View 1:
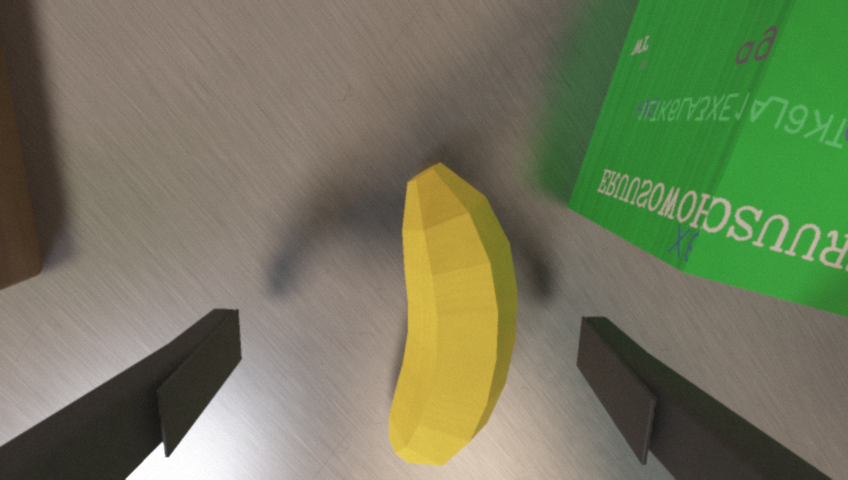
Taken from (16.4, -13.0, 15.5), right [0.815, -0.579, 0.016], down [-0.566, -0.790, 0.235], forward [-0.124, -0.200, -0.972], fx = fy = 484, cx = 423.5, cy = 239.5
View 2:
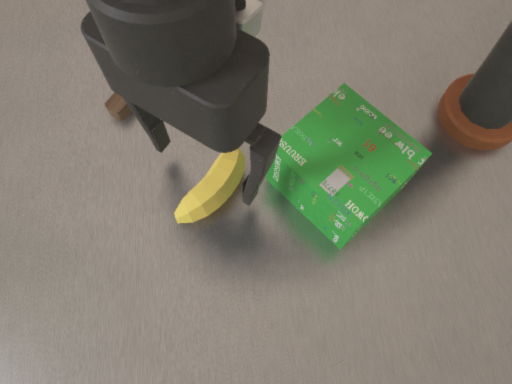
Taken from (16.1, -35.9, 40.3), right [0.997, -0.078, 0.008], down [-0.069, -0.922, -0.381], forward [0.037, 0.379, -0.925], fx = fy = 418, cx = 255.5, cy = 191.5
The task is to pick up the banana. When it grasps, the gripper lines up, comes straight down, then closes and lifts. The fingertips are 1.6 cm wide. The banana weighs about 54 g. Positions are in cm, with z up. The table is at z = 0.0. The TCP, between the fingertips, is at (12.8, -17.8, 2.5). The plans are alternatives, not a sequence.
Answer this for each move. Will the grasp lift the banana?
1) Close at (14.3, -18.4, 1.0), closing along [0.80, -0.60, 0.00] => Yes
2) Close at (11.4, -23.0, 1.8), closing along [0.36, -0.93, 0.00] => No
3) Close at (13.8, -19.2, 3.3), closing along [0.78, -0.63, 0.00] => No
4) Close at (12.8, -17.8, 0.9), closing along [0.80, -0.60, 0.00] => Yes
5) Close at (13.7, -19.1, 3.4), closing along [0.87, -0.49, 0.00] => No
